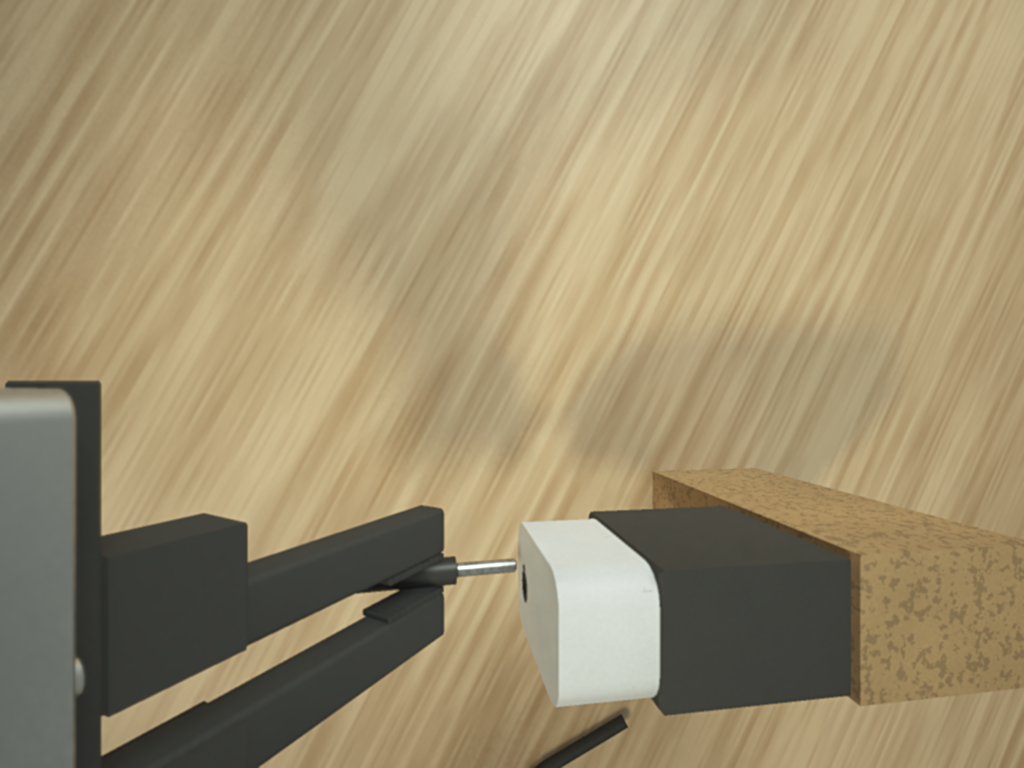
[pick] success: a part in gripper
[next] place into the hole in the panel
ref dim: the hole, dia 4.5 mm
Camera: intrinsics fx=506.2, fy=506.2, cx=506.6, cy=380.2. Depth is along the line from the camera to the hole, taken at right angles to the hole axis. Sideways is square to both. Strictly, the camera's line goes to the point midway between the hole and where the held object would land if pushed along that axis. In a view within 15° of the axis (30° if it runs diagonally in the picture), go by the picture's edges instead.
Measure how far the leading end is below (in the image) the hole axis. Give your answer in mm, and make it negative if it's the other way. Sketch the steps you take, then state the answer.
Leading end at [515, 565], hole at [524, 586]
Gap along the axis ≈ 1.7 mm
Pushed straight in, it lands at [521, 564]
Its miss has a component of 21.5 px up in the image
Scale that way ≈ 3.69 px/mm
Offset = 21.5 / 3.69 = 5.8 mm
=> -5.8

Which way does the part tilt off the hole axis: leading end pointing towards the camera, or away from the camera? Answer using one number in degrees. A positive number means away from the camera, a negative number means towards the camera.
6

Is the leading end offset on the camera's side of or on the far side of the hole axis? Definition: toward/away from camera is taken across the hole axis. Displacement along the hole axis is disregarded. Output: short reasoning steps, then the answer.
Leading end at [515, 565], hole at [524, 586]
Gap along the axis ≈ 1.7 mm
Pushed straight in, it lands at [521, 564]
Its miss has a component of 1.9 px away from the camera
Scale that way ≈ 0.59 px/mm
Offset = 1.9 / 0.59 = 3.2 mm
=> far side

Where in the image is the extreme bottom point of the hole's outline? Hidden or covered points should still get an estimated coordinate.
[525, 594]

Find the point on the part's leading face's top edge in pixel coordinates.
[515, 560]

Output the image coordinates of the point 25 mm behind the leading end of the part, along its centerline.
[430, 572]

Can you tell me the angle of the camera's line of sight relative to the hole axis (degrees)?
80°

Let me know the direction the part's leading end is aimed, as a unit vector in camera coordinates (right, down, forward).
[0.97, 0.01, 0.25]
